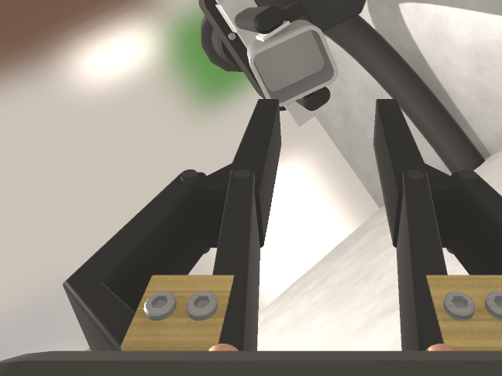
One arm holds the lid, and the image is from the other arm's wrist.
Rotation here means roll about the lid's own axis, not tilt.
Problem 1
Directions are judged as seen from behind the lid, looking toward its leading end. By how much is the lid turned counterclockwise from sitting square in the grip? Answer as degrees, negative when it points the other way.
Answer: 7

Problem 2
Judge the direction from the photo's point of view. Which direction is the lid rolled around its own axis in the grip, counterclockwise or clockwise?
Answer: clockwise

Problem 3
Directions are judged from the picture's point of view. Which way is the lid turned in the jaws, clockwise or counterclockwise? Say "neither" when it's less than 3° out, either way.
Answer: clockwise
